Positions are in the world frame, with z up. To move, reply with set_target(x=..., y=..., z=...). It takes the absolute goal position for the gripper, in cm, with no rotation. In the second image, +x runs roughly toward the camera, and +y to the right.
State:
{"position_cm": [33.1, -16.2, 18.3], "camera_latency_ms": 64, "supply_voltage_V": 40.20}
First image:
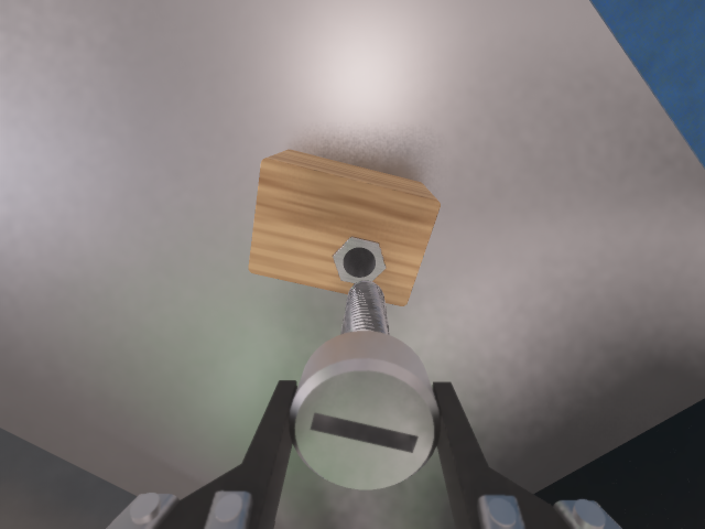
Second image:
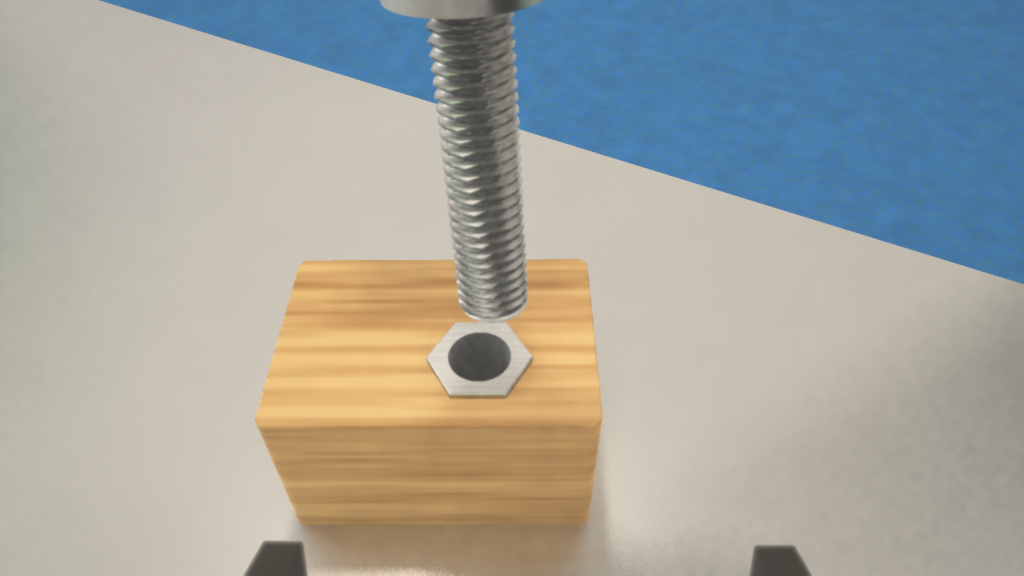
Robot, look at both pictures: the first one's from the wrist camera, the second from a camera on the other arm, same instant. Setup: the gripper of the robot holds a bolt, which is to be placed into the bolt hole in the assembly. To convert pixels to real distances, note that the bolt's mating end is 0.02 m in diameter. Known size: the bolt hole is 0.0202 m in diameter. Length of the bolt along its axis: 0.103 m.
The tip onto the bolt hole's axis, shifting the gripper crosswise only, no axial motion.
set_target(x=32.5, y=-16.7, z=18.3)
